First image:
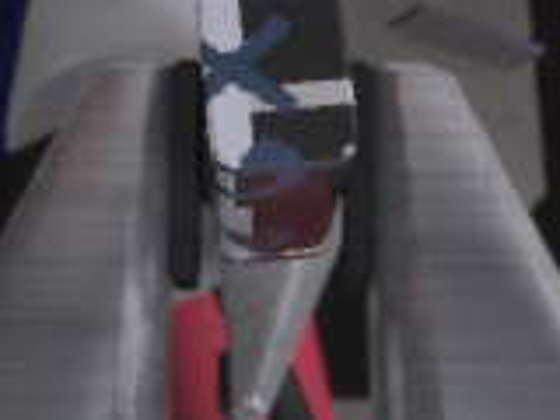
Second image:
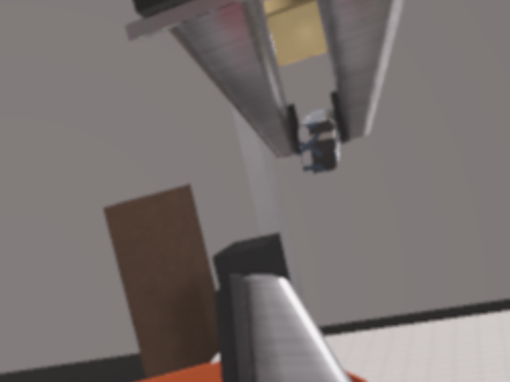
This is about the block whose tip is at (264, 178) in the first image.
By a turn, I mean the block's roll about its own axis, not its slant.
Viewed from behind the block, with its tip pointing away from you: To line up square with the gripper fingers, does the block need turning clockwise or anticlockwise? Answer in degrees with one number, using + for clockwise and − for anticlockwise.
6
